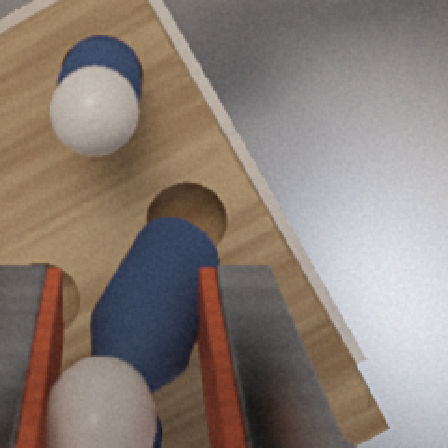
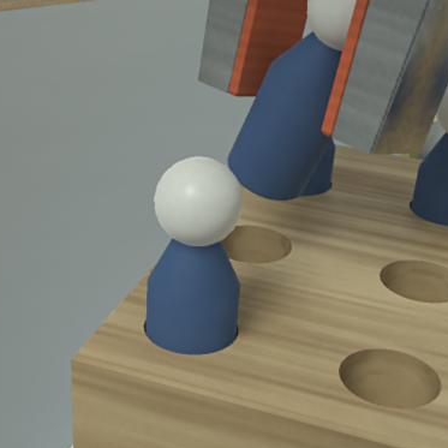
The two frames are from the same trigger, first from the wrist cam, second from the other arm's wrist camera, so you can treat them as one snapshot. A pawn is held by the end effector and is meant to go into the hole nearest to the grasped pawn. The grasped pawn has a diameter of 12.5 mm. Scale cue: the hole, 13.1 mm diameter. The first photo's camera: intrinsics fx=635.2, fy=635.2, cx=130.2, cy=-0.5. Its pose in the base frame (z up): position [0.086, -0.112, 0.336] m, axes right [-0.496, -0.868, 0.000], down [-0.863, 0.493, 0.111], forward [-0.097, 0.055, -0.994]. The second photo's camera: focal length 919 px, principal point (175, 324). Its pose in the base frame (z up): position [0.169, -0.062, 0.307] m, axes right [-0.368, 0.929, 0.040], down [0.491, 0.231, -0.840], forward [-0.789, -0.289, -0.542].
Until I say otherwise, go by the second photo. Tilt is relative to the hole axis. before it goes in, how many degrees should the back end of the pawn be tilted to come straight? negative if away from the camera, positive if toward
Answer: -10°
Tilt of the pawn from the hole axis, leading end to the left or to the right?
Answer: Left
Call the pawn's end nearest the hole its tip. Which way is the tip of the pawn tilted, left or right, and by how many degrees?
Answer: Left, 18 degrees
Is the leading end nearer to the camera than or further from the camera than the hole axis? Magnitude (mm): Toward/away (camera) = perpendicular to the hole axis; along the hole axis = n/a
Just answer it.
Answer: Nearer, 2.5 mm
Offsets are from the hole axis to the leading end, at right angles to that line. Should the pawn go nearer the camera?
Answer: No
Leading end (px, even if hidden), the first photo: (177, 256)
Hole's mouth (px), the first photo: (186, 221)
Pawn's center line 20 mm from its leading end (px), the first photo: (129, 358)
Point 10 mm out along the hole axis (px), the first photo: (192, 252)
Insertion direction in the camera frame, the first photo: [0.00, -0.11, 0.99]
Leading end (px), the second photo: (264, 175)
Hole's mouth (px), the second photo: (251, 243)
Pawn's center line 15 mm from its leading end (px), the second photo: (306, 92)
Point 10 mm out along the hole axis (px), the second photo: (257, 186)
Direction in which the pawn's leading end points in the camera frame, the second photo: [-0.33, 0.67, 0.67]
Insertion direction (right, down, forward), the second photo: [-0.04, 0.84, 0.54]
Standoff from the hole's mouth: 13.1 mm
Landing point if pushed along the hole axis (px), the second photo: (256, 251)
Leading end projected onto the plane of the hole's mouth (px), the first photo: (171, 214)
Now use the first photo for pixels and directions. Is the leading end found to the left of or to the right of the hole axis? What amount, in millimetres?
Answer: Left, 2.2 mm
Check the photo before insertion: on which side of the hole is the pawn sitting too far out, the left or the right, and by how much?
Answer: The left, 2.2 mm
